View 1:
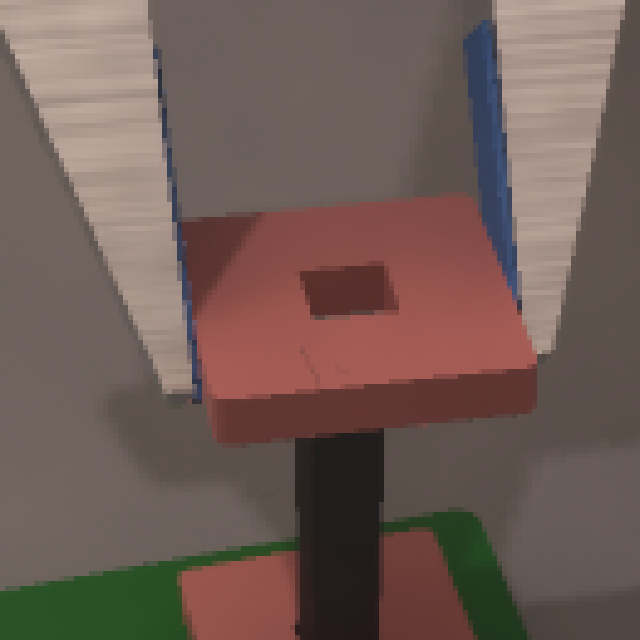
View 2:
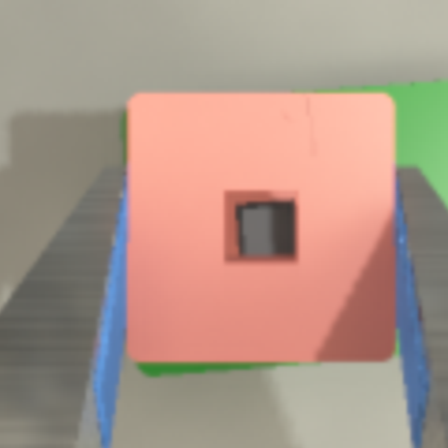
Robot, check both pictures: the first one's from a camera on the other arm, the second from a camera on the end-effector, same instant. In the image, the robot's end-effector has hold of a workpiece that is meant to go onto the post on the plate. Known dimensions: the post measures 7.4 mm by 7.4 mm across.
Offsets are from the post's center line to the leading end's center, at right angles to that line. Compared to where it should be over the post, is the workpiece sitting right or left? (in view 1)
right

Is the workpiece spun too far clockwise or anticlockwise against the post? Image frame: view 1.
clockwise

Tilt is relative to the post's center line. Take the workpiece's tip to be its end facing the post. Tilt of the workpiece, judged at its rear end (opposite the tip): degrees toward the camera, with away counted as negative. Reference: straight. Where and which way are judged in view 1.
-7.2°

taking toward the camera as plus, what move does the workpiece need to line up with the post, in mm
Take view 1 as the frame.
-1.1 mm

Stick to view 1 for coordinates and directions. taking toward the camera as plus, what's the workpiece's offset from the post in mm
+1.1 mm
